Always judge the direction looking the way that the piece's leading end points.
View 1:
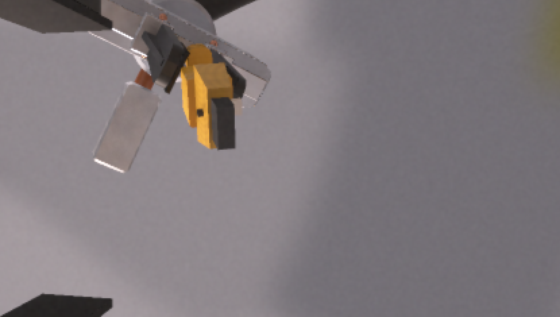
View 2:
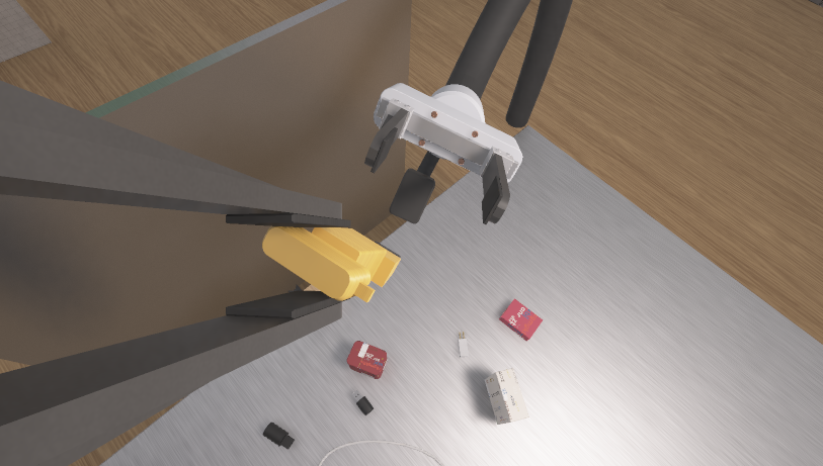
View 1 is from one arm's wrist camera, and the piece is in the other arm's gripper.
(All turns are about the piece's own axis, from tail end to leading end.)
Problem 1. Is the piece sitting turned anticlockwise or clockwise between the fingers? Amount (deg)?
30.2° clockwise
